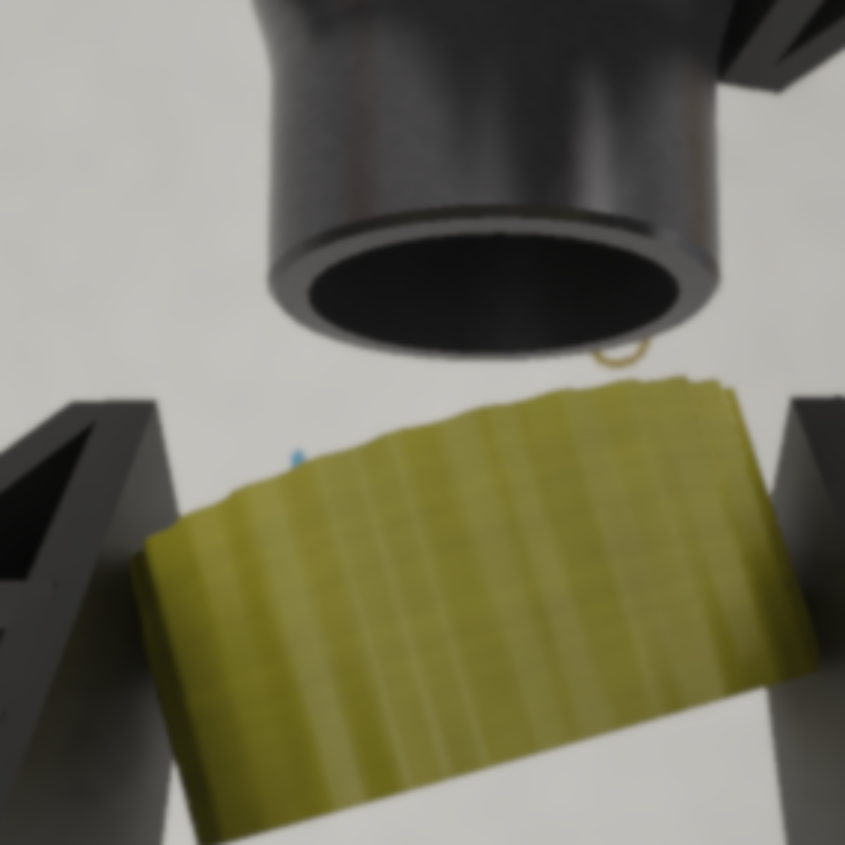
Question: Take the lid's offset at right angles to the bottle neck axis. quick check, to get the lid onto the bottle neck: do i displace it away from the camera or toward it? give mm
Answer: away from the camera, 5.6 mm
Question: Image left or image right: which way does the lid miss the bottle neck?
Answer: Image left
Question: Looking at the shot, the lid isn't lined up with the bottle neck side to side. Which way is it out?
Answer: Left
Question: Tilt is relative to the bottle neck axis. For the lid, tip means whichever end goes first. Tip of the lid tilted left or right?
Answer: Left
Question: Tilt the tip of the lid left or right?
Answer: Right
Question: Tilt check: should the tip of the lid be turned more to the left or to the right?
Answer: right
